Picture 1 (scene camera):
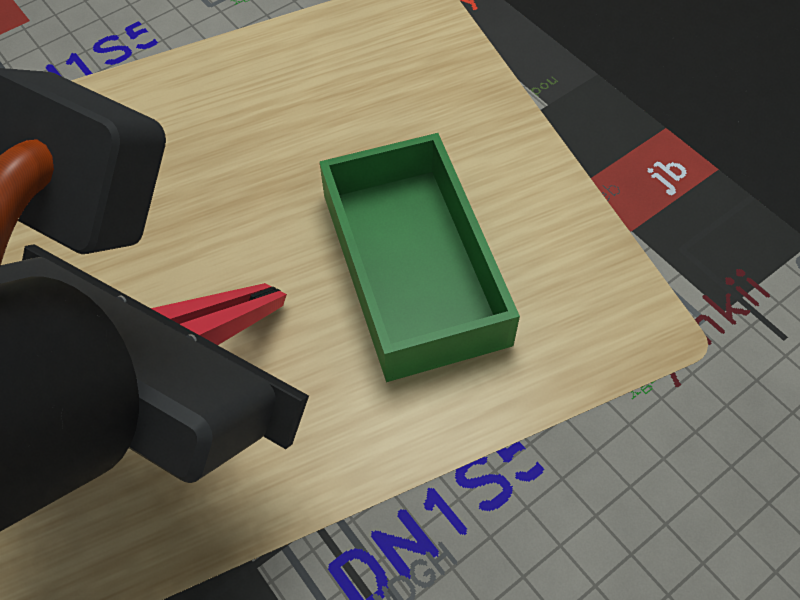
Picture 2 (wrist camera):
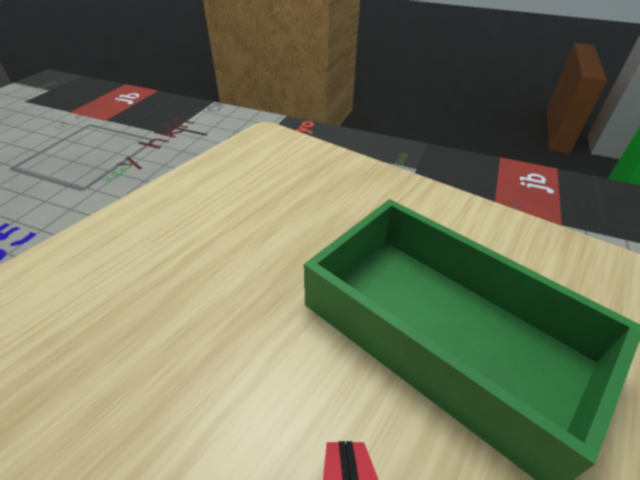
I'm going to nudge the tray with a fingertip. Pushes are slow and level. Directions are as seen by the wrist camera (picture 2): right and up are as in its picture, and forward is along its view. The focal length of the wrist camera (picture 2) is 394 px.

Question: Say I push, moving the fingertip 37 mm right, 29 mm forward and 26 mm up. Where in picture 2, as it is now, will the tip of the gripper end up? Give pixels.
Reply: (430, 348)

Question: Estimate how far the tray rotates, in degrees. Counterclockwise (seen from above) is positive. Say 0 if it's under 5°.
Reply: 0

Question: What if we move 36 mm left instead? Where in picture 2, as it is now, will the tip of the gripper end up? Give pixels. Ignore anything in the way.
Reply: (238, 449)
